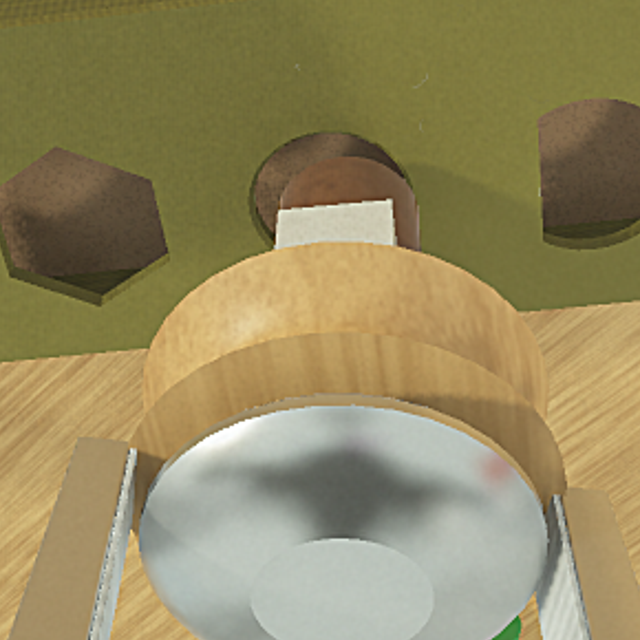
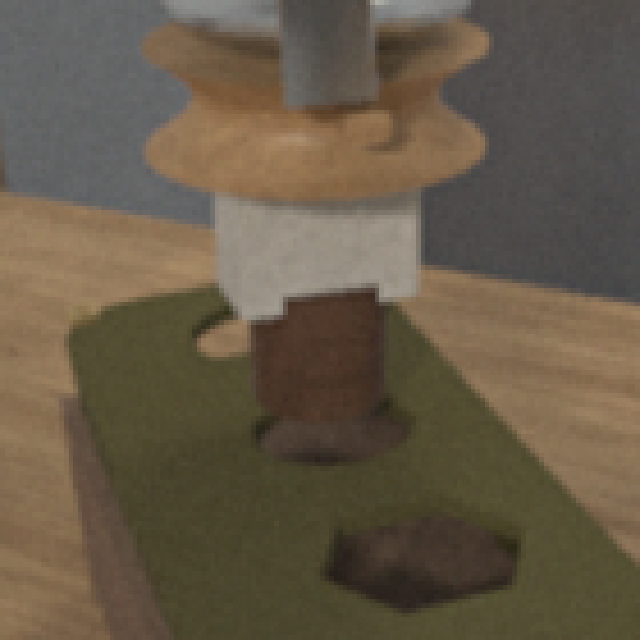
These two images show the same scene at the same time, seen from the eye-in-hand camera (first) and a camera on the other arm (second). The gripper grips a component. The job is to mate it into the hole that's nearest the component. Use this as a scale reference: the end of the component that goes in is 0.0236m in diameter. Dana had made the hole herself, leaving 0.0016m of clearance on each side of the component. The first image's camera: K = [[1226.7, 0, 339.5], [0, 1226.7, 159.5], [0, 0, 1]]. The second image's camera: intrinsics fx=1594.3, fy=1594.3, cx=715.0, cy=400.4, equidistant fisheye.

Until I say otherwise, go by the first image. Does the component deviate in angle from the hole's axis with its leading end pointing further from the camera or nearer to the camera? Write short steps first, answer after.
If it were straight, the component would be seen about 33° from end-on
It's seen about 35° from end-on
Its rear end leans 35 - 33 = 2° further from the camera, so its leading end points nearer to the camera
Final answer: nearer

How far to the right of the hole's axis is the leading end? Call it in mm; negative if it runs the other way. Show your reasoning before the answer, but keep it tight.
Leading end at x=348, y=212, hole at x=331, y=203
Gap along the axis ≈ 5.2 mm
Pushed straight in, it lands at x=348, y=195
Its miss has a component of 16.6 px to the right
Scale that way ≈ 5.82 px/mm
Offset = 16.6 / 5.82 = 2.9 mm
Final answer: 2.9

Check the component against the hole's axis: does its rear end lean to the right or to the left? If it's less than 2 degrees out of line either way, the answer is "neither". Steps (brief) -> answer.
Leading end at x=348, y=212
50 mm back along its center line: x=344, y=429
If it were straight, that would be at x=349, y=416
The difference has a component of 4.4 px to the left
At about 7.51 px/mm, that's 4.4 / 7.51 = 0.6 mm
Its rear end leans asin(0.6 / 50) = 1° that way, so its leading end points to the right
Final answer: neither

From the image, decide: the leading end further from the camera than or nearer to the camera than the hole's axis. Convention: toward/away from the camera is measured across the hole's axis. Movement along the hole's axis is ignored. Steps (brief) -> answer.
The first image: leading end at x=348, y=212, hole at x=331, y=203
The second image: leading end at x=319, y=392, hole at x=333, y=425
Let g be the gap along the axis, d the offset away from the first image's camera, and s the offset to the right in the first image
s ≈ 2.9 mm
In the first image it looks 1.4 mm out along the axis: 0.54 g + 0.84 d - 0.01 s = 1.4
In the second image it looks 5.8 mm out along the axis: 0.89 g + 0.06 d + 0.46 s = 5.8
Solving: g = 5.1 mm, d = -1.6 mm
Final answer: nearer
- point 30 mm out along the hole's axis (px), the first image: x=329, y=310
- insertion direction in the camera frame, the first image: [0.00, -0.51, 0.86]
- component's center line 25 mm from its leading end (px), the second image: x=316, y=258
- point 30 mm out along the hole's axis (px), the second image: x=321, y=264
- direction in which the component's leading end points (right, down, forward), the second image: [-0.08, 0.89, 0.45]
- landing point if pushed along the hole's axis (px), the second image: x=321, y=419
